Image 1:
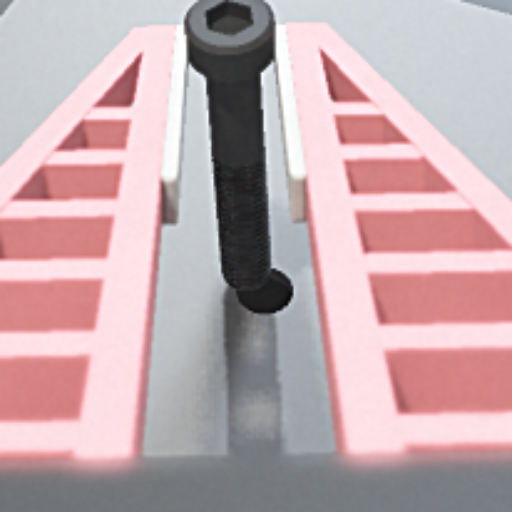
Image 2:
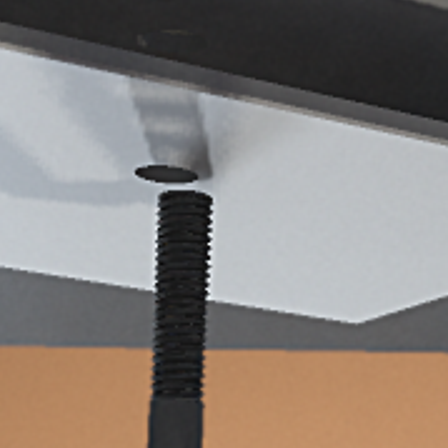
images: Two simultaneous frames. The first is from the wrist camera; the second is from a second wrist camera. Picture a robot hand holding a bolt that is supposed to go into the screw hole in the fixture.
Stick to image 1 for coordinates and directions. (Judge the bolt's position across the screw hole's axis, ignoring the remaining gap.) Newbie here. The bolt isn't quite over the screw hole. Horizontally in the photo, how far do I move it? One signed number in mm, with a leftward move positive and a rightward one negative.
-2.1 mm
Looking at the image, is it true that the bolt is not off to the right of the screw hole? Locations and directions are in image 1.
Yes
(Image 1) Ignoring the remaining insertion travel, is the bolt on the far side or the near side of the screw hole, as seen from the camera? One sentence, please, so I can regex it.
It is on the far side.
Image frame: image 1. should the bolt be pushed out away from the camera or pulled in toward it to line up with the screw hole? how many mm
pulled in toward the camera, 1.4 mm
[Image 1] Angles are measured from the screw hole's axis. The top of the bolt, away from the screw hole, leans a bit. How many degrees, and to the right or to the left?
1.6° to the left
